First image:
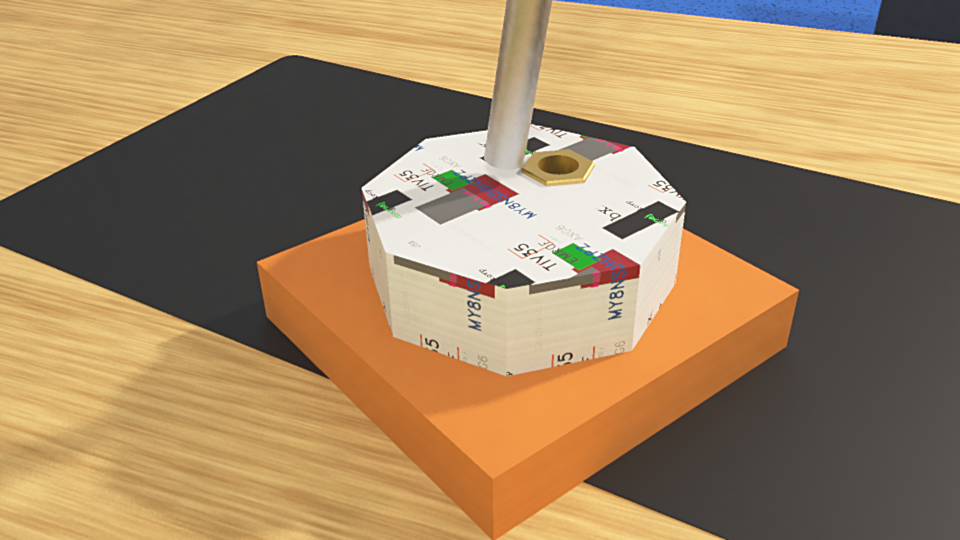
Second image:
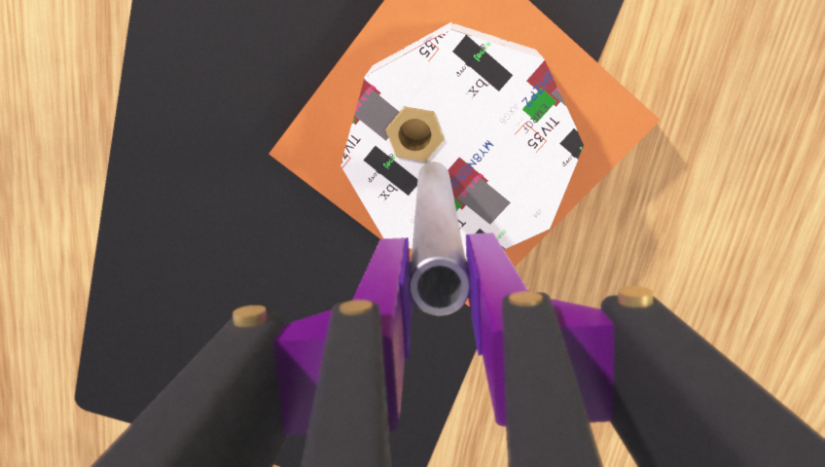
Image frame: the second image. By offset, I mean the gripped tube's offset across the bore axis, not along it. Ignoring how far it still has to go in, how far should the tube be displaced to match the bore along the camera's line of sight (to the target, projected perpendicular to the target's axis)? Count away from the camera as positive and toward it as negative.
-14.5 mm
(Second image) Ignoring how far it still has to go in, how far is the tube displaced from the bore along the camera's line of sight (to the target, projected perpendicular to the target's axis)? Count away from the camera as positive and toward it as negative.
+14.5 mm
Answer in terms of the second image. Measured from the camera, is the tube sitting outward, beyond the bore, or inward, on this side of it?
Outward
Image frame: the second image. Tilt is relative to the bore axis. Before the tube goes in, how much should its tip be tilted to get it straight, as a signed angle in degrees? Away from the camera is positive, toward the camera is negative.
-9°
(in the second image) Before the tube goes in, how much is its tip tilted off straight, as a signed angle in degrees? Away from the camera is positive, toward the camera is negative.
+9°
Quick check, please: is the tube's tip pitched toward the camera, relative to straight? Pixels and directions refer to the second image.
No
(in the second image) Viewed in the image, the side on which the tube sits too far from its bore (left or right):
Right
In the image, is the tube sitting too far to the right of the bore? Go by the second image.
Yes
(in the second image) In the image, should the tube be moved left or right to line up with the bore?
Left
